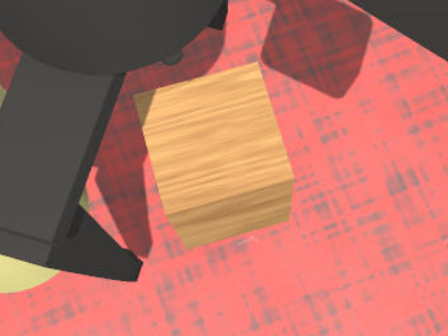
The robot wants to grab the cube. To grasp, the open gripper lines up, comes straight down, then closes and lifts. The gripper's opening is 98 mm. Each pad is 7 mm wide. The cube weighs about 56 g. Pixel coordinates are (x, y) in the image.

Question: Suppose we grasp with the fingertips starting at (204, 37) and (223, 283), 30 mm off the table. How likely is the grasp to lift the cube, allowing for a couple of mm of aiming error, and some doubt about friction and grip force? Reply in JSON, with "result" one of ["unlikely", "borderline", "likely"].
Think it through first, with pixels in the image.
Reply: Way in: clear.
The fingers overlap it by 15 mm from their tips.
Width at the pads: 46 mm
Once gripped, the pads press on it about 10° from head-on.
Weight: about 56 g
Center of mass: (219, 164), 1 mm horizontally from the middle of where it's gripped
The pads can hold that.
Answer: {"result": "likely"}
